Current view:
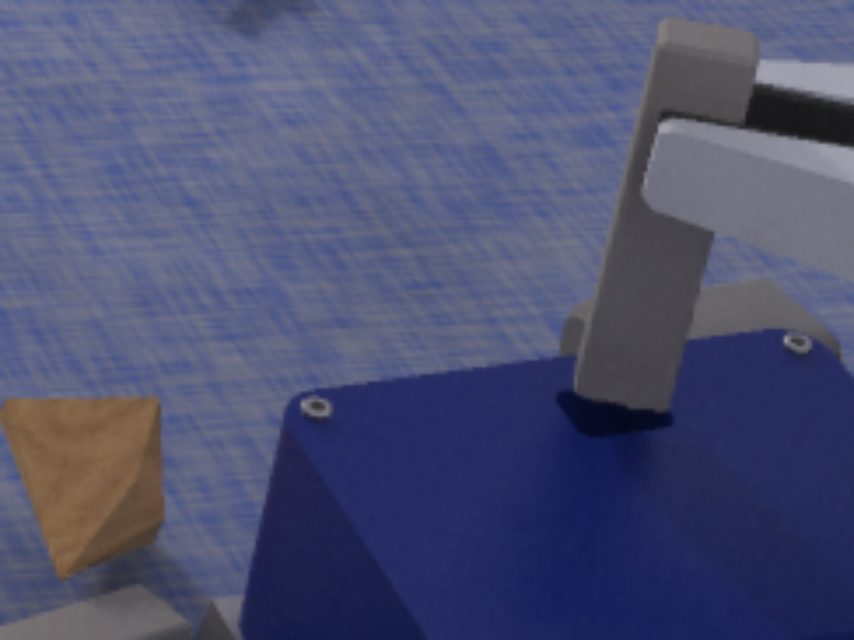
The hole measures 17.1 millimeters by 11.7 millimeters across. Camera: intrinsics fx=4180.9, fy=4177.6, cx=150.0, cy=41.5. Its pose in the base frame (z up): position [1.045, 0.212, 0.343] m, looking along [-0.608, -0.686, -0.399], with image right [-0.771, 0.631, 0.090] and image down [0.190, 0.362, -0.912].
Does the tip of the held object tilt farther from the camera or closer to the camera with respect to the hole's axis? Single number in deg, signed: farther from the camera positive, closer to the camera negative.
-1

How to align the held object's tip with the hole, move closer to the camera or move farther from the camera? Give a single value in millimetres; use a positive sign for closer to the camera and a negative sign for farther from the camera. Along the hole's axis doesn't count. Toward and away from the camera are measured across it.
-0.7

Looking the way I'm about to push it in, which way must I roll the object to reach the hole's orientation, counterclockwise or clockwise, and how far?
Counterclockwise, 30°.

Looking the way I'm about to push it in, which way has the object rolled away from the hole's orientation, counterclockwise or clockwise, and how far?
Clockwise, 30°.

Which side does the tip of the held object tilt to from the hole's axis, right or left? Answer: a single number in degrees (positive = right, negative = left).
1

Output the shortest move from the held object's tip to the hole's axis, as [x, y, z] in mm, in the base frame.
[-0.5, -0.6, 0.1]

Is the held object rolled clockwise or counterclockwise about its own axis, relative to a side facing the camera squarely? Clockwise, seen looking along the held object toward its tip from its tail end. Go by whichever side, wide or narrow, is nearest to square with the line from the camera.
counterclockwise

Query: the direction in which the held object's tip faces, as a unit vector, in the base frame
[-0.05, -0.14, -0.99]

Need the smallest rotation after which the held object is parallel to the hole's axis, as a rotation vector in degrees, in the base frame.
[-1, 0, 0]

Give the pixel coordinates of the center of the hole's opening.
[615, 408]

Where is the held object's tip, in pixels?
[621, 391]

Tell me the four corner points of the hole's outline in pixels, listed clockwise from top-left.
[549, 392], [645, 379], [681, 425], [583, 439]

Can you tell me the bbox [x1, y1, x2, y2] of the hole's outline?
[549, 379, 681, 439]

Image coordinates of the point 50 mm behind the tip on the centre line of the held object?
[689, 118]

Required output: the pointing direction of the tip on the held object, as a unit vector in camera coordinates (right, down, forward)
[-0.14, 0.84, 0.52]

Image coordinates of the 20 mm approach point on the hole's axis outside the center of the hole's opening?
[643, 304]

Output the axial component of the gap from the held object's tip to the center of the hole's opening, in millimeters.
4.1 mm

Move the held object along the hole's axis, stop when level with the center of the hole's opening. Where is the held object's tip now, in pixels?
[615, 411]

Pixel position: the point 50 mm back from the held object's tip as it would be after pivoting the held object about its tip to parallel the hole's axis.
[695, 121]
